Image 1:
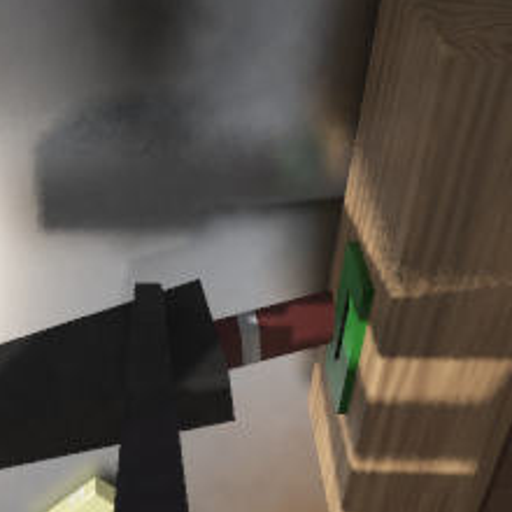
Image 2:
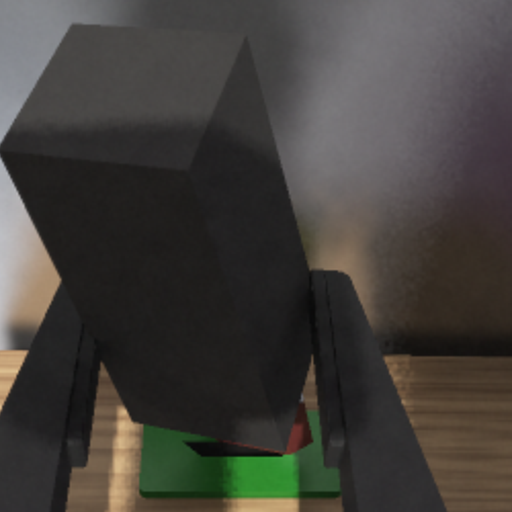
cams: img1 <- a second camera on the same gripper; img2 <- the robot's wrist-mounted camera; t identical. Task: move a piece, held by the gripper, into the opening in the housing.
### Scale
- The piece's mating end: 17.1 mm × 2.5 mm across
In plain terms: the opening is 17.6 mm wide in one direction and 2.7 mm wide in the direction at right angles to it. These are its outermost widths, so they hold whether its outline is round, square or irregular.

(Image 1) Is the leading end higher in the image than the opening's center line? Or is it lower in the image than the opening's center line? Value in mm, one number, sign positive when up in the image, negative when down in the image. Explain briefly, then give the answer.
Leading end at [332, 320], opening at [342, 329]
Gap along the axis ≈ 2.1 mm
Pushed straight in, it lands at [344, 320]
Its miss has a component of 9.1 px up in the image
Scale that way ≈ 5.63 px/mm
Offset = 9.1 / 5.63 = 1.6 mm
Answer: 1.6
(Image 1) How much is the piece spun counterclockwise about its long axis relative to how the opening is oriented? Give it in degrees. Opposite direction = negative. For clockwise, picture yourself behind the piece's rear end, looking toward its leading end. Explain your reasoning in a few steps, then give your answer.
Across its leading end, its midline runs from [329, 314] to [334, 326]
Matched to the opening, that would run from [329, 316] to [334, 324]
So it's rolled about 18° clockwise
Answer: -18
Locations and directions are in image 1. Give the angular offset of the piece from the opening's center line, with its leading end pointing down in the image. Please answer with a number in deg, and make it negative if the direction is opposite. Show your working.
Leading end at [332, 320]
50 mm back along its center line: [58, 393]
If it were straight, that would be at [49, 315]
The difference has a component of 77.2 px down in the image
At about 5.69 px/mm, that's 77.2 / 5.69 = 13.6 mm
Its rear end leans asin(13.6 / 50) = 16° that way, so its leading end points up in the image
Answer: -16
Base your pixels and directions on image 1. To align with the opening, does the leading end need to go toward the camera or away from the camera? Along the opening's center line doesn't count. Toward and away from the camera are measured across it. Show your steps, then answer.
Image 1: leading end at [332, 320], opening at [342, 329]
Image 2: leading end at [255, 440], opening at [241, 449]
Let g be the gap along the axis, d the offset away from image 1's camera, and s the offset downward in image 1
s ≈ -1.6 mm
In image 1 it looks 1.8 mm out along the axis: 0.97 g + 0.23 d = 1.8
In image 2 it looks 2.0 mm across the axis (right is positive): -0.7 d - 0.71 s = 2.0
Solving: g = 2.1 mm, d = -1.2 mm
Answer: away
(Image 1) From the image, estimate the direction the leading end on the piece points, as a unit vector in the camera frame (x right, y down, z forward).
[0.97, -0.26, 0.02]
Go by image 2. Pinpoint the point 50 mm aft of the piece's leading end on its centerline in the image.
[172, 219]
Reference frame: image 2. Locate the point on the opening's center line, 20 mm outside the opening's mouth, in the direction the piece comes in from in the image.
[247, 362]
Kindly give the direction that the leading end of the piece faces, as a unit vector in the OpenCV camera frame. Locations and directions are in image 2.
[0.14, 0.52, 0.84]
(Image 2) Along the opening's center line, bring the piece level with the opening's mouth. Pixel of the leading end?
[255, 448]
